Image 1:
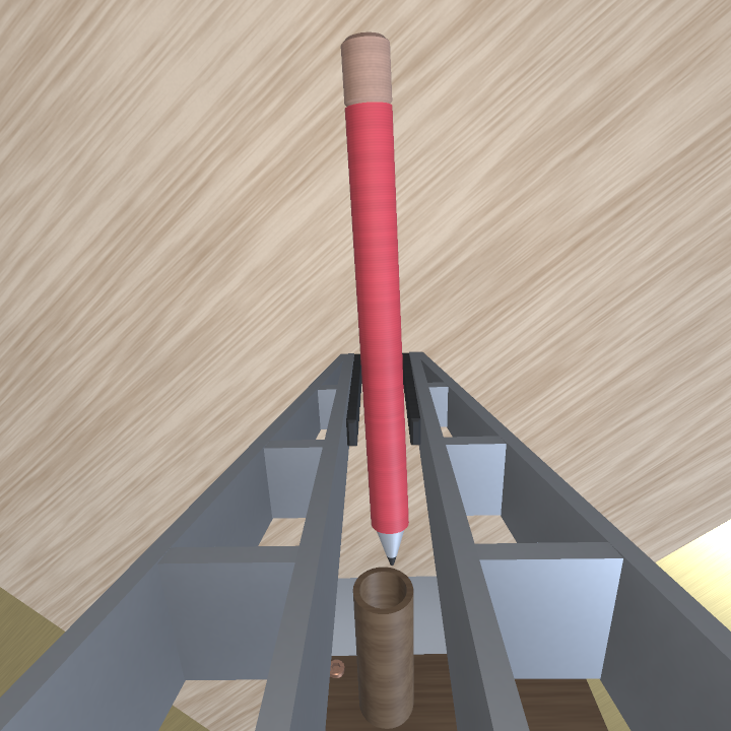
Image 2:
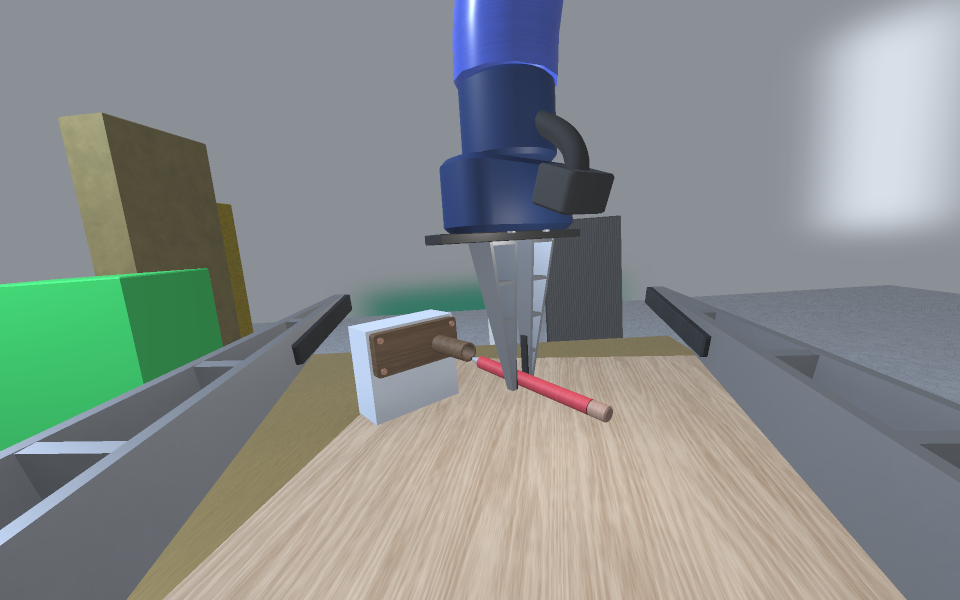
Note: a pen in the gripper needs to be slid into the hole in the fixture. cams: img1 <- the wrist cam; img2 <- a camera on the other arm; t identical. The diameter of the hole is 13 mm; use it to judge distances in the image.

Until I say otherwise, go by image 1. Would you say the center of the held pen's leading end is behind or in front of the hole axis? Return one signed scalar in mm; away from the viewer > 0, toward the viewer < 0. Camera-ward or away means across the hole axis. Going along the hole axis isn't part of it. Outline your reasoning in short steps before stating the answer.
Image 1: leading end at (392, 564), hole at (383, 589)
Image 2: leading end at (470, 357), hole at (468, 352)
Let g be the gap along the axis, d the offset away from image 1's camera, and s the offset to the right in image 1
s ≈ 2.6 mm
In image 1 it looks 6.2 mm out along the axis: 0.7 g + 0.71 d - 0.01 s = 6.2
In image 2 it looks 4.0 mm across the axis (down is positive): 0.9 d + 0.43 s = 4.0
Solving: g = 5.6 mm, d = 3.2 mm
Answer: 3.2
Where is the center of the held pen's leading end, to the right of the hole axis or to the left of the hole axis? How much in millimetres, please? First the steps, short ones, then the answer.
Leading end at (392, 564), hole at (383, 589)
Gap along the axis ≈ 5.7 mm
Pushed straight in, it lands at (392, 580)
Its miss has a component of 9.5 px to the right
Scale that way ≈ 3.58 px/mm
Offset = 9.5 / 3.58 = 2.7 mm
Answer: 2.7 mm right
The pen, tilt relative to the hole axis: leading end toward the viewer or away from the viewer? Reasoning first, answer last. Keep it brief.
Leading end at (392, 564)
50 mm back along its center line: (383, 394)
If it were straight, that would be at (388, 401)
The difference has a component of 7.8 px away from the viewer
At about 1.73 px/mm, that's 7.8 / 1.73 = 4.5 mm
Its tail end leans asin(4.5 / 50) = 5° that way, so its leading end points toward the viewer
Answer: toward
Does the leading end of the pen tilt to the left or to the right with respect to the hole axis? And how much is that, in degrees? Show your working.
Leading end at (392, 564)
50 mm back along its center line: (383, 394)
If it were straight, that would be at (388, 401)
The difference has a component of 5.3 px to the left
At about 4.07 px/mm, that's 5.3 / 4.07 = 1.3 mm
Its tail end leans asin(1.3 / 50) = 1° that way, so its leading end points to the right
Answer: 1° right
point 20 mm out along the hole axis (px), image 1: (381, 530)
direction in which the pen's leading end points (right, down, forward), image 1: [0.06, 0.96, 0.28]
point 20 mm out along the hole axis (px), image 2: (483, 356)
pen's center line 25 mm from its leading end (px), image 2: (491, 366)
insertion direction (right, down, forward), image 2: [-0.65, -0.07, 0.75]
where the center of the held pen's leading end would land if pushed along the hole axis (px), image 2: (466, 356)
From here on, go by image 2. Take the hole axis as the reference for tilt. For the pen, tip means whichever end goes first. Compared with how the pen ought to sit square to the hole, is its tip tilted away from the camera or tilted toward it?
Toward it
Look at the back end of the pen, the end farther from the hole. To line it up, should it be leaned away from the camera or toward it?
Toward it
